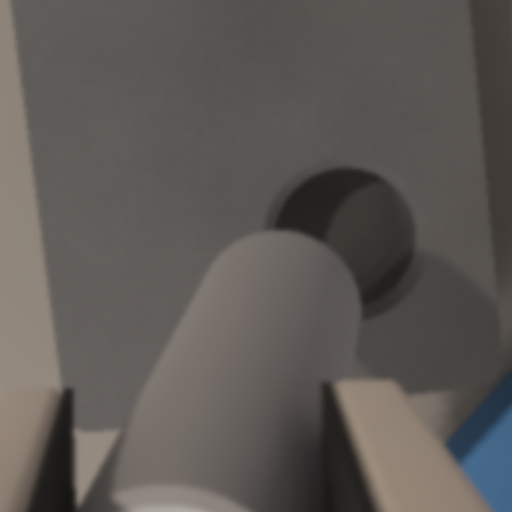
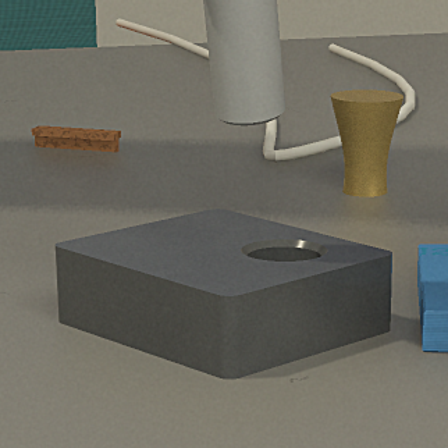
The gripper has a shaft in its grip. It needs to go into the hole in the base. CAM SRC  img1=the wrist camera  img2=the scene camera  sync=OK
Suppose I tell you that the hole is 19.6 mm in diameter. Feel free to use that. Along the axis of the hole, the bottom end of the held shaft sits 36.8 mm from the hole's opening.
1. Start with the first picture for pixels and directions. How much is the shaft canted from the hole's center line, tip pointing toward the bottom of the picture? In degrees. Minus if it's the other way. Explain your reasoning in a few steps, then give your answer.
Tip at [280, 306]
50 mm back along its center line: [211, 505]
If it were straight, that would be at [323, 455]
The difference has a component of 53.3 px toward the bottom of the picture
At about 12.69 px/mm, that's 53.3 / 12.69 = 4.2 mm
Its tail end leans asin(4.2 / 50) = 5° that way, so its tip points toward the top of the picture
Answer: -5

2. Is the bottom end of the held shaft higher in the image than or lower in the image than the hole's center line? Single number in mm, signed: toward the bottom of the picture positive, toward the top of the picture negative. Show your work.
Tip at [280, 306], hole at [346, 240]
Gap along the axis ≈ 36.8 mm
Pushed straight in, it lands at [263, 244]
Its miss has a component of 4.1 px toward the bottom of the picture
Scale that way ≈ 7.25 px/mm
Offset = 4.1 / 7.25 = 0.6 mm
Answer: 0.6

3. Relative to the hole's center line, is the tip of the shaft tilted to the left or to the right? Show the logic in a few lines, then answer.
Tip at [280, 306]
50 mm back along its center line: [211, 505]
If it were straight, that would be at [323, 455]
The difference has a component of 110.9 px to the left
At about 13.11 px/mm, that's 110.9 / 13.11 = 8.5 mm
Its tail end leans asin(8.5 / 50) = 10° that way, so its tip points to the right
Answer: right

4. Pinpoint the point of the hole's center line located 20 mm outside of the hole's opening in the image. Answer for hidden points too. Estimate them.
[364, 269]

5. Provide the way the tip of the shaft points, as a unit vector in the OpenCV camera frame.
[0.15, -0.19, 0.97]

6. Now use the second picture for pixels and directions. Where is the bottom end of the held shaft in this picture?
[250, 114]

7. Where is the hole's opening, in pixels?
[284, 250]

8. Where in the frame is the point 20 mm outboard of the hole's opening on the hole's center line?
[284, 174]

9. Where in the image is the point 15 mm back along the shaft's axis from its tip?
[245, 55]

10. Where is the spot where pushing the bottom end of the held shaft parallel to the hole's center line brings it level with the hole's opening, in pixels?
[251, 257]
